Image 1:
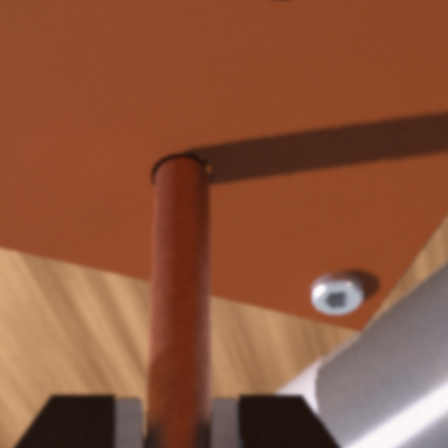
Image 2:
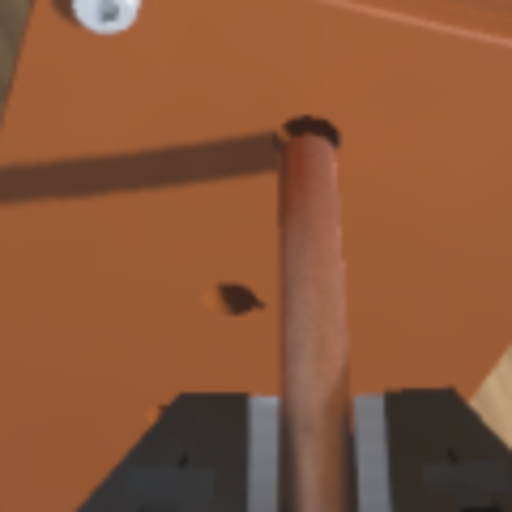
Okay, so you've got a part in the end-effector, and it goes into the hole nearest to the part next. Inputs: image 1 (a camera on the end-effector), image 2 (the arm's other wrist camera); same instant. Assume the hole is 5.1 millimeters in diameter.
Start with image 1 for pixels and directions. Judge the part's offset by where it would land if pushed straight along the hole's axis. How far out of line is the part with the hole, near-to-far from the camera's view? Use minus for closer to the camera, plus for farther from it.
-1 mm
